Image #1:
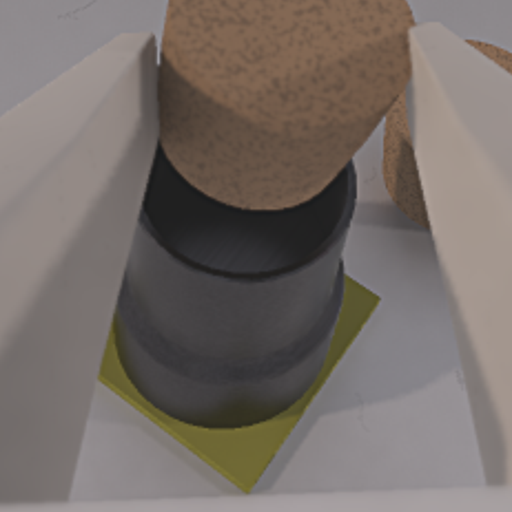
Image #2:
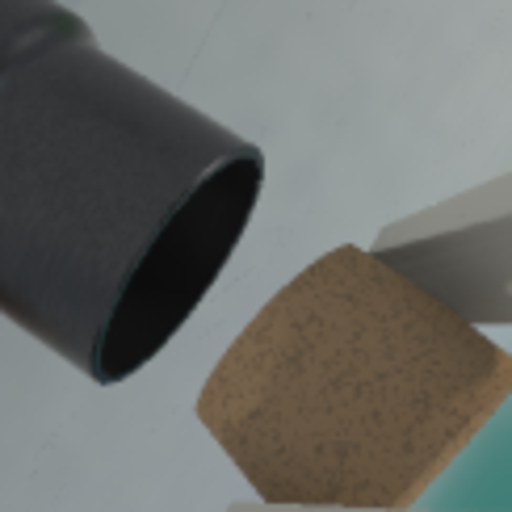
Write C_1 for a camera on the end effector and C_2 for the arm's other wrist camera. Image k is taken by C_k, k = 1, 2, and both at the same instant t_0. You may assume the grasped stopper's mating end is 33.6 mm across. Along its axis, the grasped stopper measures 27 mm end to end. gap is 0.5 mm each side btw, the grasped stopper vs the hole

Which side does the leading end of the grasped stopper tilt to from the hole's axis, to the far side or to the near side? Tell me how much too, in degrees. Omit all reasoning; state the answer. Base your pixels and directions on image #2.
far side, 3°

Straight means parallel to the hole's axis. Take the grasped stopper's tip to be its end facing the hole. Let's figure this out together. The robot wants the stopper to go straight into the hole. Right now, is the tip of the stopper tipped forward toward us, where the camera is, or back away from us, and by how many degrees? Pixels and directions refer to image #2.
Back away from us, 3 degrees.

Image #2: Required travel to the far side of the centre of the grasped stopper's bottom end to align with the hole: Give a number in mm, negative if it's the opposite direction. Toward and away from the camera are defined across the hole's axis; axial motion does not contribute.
0.4

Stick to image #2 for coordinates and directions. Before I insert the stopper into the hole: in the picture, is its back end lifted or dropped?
Dropped

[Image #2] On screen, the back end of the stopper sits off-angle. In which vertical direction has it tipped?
Down
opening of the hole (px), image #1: [244, 175]
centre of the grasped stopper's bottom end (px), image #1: [252, 123]
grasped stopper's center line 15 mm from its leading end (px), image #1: [275, 66]
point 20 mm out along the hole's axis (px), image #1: [254, 104]
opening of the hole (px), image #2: [182, 268]
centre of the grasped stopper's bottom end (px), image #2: [278, 333]
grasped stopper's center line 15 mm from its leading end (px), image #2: [364, 411]
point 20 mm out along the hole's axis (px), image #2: [307, 353]
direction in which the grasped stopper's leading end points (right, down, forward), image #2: [-0.72, -0.67, 0.18]
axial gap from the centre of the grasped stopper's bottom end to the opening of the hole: 15.5 mm
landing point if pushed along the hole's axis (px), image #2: [182, 267]
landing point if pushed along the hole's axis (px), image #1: [244, 177]
